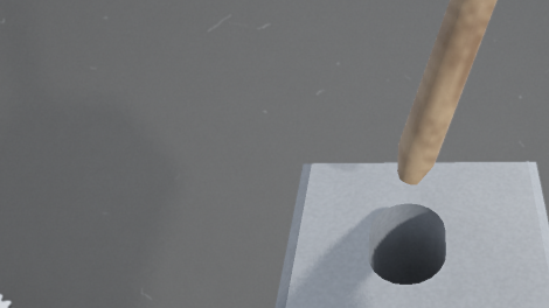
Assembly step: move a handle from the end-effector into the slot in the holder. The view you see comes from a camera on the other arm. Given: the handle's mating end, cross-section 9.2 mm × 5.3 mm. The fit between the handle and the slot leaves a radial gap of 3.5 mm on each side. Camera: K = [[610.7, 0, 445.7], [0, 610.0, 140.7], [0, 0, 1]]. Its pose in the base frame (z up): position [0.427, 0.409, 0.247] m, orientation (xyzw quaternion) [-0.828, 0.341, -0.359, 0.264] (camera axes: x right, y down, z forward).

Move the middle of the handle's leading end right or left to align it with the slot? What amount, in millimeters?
0.4 mm left
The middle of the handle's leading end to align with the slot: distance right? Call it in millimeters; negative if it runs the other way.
-0.4
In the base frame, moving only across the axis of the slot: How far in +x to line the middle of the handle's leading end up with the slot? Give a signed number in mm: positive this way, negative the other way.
-5.8
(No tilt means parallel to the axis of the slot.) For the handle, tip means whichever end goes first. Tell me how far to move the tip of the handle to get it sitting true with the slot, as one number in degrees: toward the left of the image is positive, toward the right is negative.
-20°
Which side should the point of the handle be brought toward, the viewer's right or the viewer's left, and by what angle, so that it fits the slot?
The viewer's right, 20°
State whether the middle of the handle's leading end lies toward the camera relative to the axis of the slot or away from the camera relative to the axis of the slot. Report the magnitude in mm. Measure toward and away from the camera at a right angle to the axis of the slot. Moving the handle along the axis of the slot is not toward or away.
7.1 mm away
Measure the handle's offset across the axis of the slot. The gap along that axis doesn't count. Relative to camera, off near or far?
Far
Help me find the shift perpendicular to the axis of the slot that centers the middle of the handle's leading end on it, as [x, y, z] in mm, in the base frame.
[-5.8, -4.1, 0.0]
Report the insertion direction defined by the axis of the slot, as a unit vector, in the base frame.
[0.23, -0.32, -0.92]
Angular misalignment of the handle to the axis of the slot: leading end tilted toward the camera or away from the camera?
Toward
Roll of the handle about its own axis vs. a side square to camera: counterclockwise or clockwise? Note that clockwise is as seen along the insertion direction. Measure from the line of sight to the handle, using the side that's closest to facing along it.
Counterclockwise
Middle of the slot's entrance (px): (407, 241)
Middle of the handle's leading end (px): (407, 176)
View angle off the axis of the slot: 38°
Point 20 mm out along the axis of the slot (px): (404, 149)
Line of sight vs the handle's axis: 68°
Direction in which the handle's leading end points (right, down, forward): [-0.34, 0.89, 0.31]
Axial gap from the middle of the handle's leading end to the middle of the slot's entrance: 7.4 mm
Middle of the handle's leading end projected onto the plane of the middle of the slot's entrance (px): (408, 207)
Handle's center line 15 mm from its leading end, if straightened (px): (405, 103)
